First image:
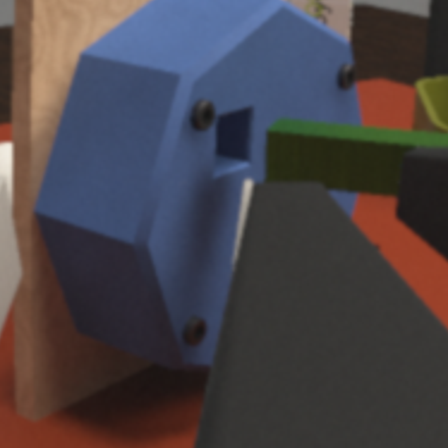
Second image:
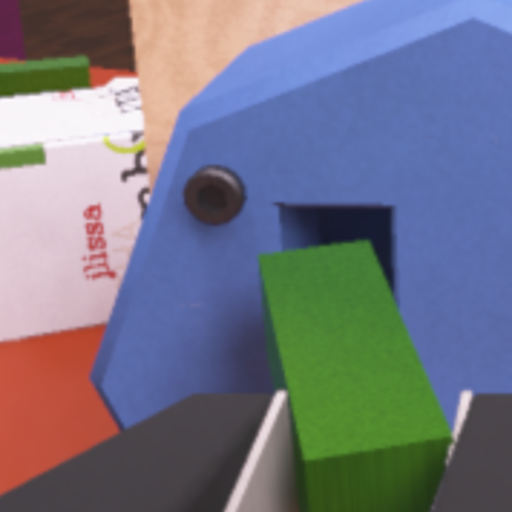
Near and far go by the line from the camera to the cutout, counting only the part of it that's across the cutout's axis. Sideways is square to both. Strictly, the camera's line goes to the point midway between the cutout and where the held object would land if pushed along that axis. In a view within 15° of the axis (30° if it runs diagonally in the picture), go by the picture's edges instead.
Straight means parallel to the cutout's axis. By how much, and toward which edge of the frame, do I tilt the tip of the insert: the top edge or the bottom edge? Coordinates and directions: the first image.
7° toward the top edge

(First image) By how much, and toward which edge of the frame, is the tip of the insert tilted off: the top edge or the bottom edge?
7° toward the bottom edge

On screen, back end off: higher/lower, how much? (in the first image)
Higher, 7°

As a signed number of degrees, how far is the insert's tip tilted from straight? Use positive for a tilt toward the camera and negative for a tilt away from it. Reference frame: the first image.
+18°

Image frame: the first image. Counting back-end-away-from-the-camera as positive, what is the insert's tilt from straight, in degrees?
18 degrees
